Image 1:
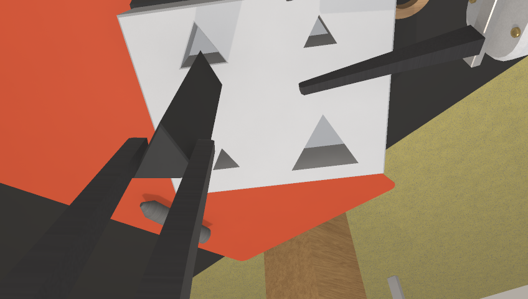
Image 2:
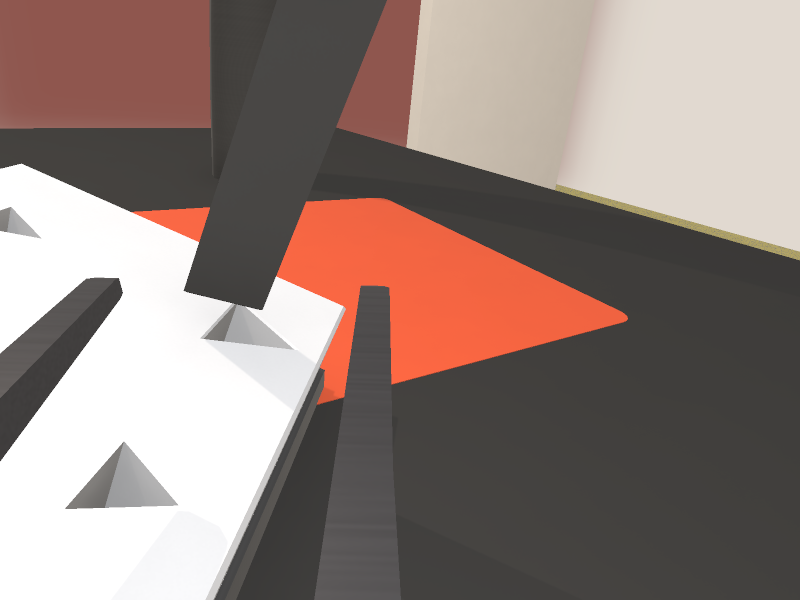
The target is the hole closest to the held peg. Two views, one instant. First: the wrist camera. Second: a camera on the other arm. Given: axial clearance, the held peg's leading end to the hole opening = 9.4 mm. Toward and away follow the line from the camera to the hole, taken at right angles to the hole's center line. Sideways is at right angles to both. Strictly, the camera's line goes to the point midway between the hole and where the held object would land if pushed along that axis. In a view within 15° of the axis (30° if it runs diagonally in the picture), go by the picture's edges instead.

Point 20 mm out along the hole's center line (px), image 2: (266, 276)
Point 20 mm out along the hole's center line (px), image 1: (194, 60)
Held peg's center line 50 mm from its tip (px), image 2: (275, 146)
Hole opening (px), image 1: (200, 51)
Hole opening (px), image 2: (247, 327)
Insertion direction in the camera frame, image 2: [-0.40, 0.83, 0.40]
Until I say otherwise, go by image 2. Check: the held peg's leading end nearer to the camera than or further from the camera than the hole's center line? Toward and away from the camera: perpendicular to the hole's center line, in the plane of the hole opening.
Further
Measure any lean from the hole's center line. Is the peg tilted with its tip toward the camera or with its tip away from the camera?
It's tilted 2.3° with its tip away from the camera.
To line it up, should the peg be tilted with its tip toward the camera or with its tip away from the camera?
Tilt it 2.3° with its tip toward the camera.
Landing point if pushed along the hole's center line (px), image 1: (204, 68)
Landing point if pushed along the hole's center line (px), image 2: (216, 314)
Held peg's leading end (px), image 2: (224, 290)
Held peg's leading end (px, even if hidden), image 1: (202, 73)
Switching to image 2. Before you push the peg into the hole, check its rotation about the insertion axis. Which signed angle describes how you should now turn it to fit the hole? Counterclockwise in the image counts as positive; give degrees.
+8.8°
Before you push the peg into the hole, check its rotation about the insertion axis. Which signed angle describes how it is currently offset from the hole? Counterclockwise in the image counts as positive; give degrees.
-8.8°
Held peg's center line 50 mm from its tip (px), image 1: (189, 102)
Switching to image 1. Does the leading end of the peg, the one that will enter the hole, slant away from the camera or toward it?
away
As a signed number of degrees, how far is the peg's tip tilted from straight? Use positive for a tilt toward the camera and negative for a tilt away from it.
-2.4°
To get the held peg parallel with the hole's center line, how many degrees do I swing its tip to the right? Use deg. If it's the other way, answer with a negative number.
0.7
